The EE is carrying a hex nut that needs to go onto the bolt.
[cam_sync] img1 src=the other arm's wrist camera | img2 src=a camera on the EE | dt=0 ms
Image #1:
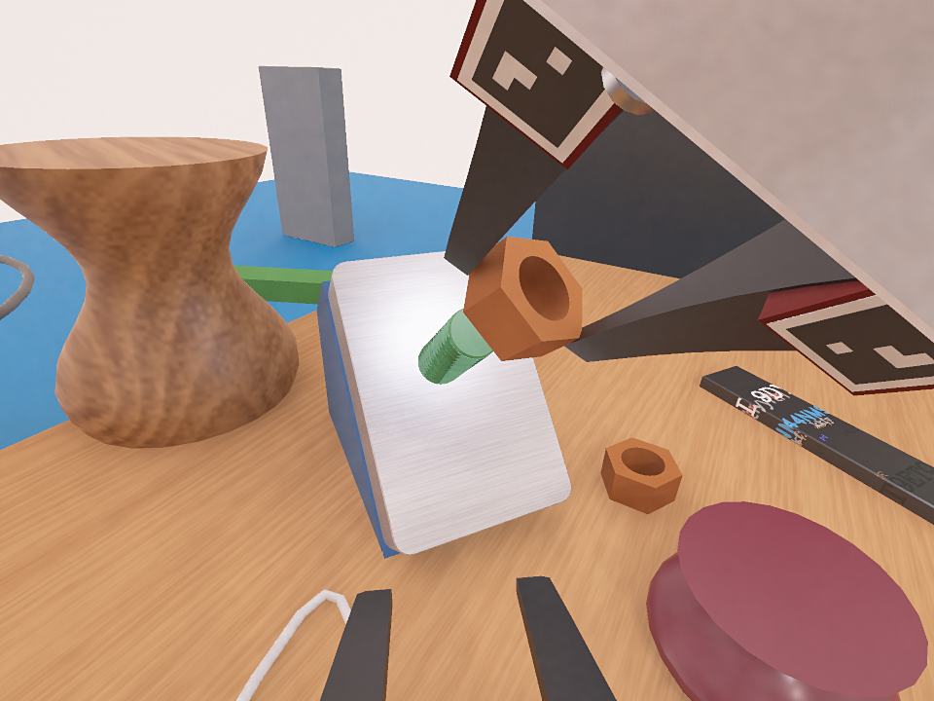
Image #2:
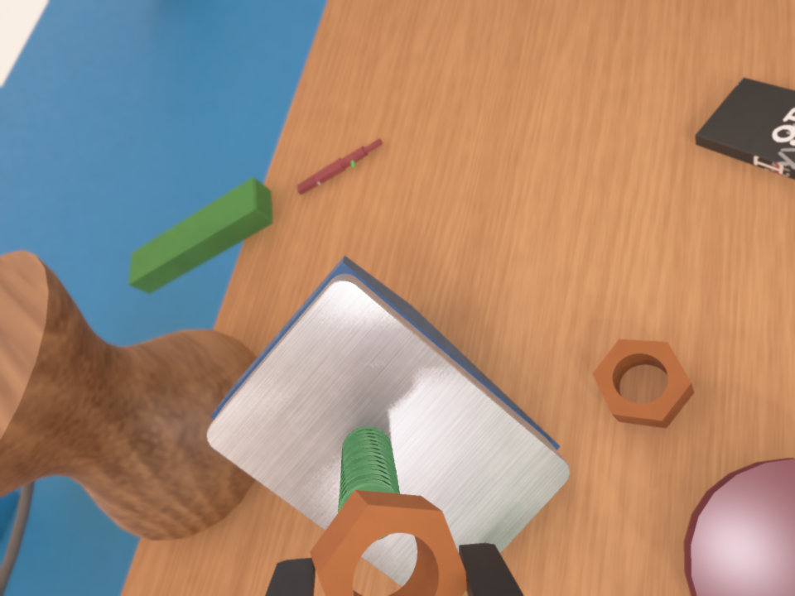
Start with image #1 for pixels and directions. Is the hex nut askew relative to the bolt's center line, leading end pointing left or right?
Left
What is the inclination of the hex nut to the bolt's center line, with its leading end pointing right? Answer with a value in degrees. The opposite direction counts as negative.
-18.2
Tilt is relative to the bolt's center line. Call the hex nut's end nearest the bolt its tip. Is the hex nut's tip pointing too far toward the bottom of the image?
Yes
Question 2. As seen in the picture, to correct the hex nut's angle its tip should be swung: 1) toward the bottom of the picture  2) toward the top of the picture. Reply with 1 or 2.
2
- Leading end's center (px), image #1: (506, 311)
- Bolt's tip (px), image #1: (475, 331)
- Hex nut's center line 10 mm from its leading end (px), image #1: (534, 294)
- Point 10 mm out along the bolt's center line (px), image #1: (488, 320)
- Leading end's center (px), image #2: (379, 555)
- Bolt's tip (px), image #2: (370, 513)
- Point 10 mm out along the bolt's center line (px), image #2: (371, 537)
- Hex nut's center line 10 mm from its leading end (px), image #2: (391, 572)
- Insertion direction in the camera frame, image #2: [-0.08, -0.16, 0.98]
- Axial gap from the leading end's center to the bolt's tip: 18 mm
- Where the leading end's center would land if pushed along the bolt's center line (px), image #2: (376, 509)
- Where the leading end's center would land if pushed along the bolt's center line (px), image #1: (480, 332)
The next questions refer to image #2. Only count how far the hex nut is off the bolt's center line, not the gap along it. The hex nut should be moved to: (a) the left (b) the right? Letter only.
a
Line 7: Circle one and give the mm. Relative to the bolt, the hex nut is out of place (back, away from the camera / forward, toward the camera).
Forward, toward the camera, 1 mm
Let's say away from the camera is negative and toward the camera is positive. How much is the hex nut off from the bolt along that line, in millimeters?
+1 mm
